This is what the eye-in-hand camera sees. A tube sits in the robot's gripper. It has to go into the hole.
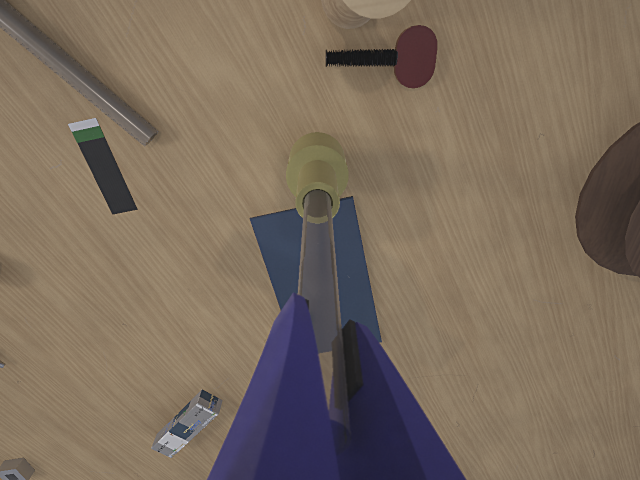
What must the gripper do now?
Move the tube 0.7 mm to the far side. Then slide it straight in.
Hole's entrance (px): [317, 203]
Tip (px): [317, 202]
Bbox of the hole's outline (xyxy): [302, 189, 332, 217]
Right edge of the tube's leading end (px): [330, 202]
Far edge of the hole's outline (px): [317, 217]
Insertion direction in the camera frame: [-0.01, -0.47, 0.88]
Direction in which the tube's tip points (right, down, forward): [-0.01, -0.47, 0.88]
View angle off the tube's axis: 22°
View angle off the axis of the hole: 22°
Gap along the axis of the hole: 0.4 mm
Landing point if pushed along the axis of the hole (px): [317, 201]
